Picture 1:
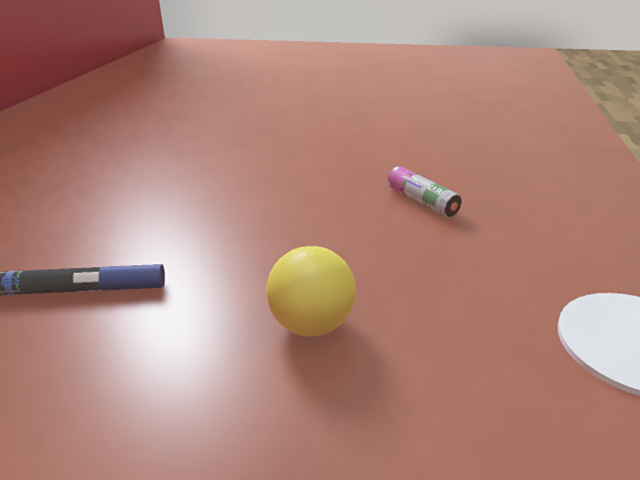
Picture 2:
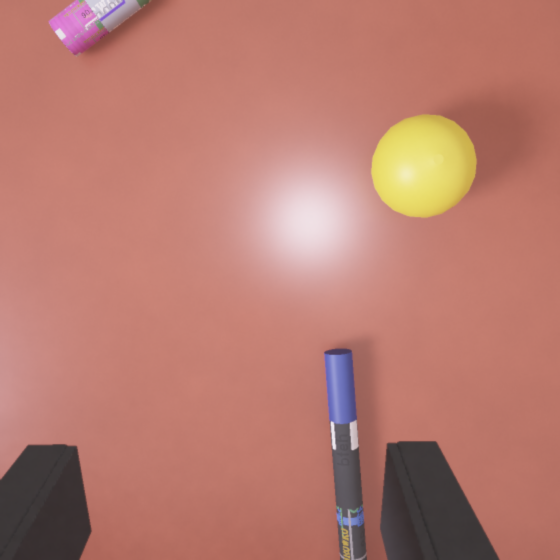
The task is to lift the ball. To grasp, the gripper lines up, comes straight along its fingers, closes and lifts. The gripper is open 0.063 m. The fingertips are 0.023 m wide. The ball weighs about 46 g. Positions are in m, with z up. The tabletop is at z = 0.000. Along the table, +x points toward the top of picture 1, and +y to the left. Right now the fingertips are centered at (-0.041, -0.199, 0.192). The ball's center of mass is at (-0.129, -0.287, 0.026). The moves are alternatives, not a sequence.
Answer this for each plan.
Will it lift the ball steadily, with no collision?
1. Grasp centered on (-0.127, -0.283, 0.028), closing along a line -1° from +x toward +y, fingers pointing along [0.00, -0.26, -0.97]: Yes.
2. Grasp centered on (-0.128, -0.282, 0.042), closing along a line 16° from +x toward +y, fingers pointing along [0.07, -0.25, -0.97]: No.
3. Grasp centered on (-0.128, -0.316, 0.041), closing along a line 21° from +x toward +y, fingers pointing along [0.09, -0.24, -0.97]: No.
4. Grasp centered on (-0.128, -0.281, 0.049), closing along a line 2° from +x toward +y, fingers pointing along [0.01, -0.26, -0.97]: No.
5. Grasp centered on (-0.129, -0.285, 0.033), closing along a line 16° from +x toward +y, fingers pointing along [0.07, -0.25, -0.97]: Yes.
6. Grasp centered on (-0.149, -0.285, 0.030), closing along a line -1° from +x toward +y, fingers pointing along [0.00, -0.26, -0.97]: No.
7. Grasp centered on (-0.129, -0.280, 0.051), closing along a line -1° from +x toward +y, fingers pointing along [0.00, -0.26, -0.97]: No.
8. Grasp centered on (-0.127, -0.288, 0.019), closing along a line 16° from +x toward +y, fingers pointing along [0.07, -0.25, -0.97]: Yes.
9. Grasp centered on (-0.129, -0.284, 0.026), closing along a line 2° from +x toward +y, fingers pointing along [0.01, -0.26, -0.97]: Yes.
